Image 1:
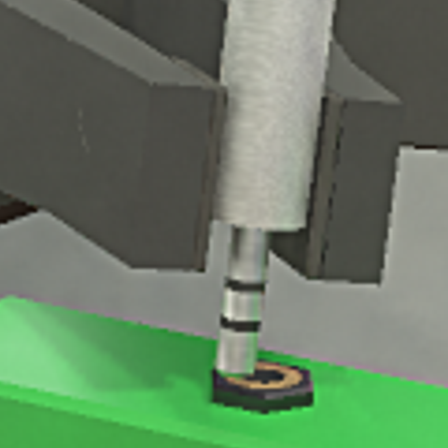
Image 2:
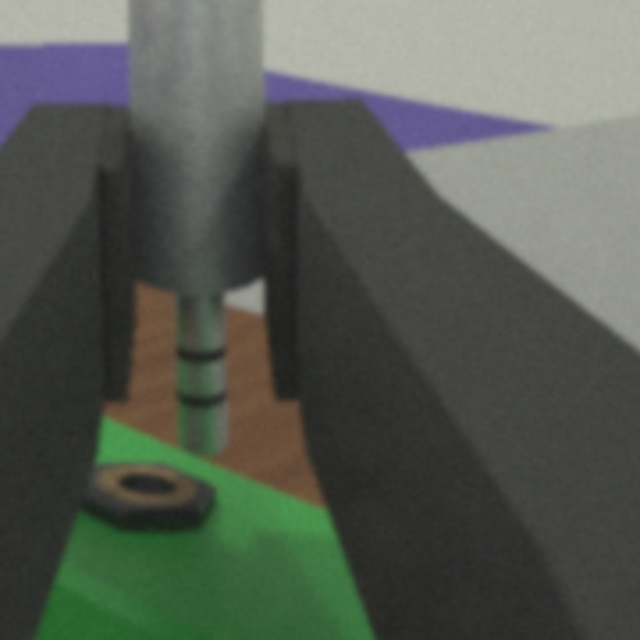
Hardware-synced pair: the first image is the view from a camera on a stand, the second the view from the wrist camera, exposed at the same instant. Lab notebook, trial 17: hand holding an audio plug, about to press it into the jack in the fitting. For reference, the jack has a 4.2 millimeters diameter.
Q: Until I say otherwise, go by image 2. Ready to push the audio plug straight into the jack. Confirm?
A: Not yet. Tilt the audio plug's back end 6° right and 5° farther from the camera, pivoting on its tip. Move the audio plug 4 mm left and 4 mm closer to the camera. Then guide it straight in.

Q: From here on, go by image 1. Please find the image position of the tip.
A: (233, 374)

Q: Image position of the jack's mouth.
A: (262, 376)

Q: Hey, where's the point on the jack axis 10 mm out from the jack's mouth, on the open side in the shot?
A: (267, 268)

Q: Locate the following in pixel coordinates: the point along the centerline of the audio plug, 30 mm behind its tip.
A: (277, 37)

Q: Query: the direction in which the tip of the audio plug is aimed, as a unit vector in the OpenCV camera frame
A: [-0.13, 0.98, 0.14]

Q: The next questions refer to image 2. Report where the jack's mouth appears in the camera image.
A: (147, 484)

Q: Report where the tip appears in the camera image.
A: (202, 449)

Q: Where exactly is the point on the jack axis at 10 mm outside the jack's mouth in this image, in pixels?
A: (160, 353)

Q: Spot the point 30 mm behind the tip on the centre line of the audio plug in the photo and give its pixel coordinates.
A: (196, 49)

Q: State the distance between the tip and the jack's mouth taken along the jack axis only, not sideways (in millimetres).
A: 2 mm

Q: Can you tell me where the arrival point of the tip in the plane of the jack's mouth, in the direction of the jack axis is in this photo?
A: (200, 470)

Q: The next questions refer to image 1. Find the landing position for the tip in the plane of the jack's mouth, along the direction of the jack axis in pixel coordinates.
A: (233, 392)

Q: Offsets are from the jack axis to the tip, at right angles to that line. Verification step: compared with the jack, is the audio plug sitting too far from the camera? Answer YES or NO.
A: NO

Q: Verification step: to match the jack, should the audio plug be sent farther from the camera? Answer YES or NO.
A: YES

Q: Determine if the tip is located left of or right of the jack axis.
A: left

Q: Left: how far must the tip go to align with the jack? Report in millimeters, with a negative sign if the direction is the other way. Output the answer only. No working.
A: -3
